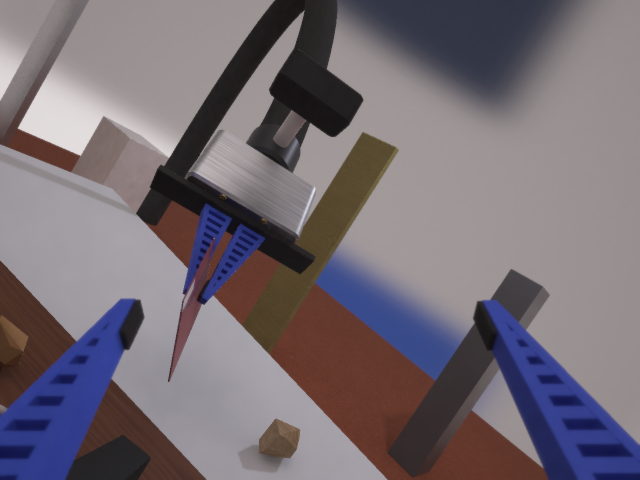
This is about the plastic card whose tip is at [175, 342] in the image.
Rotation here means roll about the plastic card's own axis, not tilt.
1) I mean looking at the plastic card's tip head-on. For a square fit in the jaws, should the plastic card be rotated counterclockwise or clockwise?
Clockwise
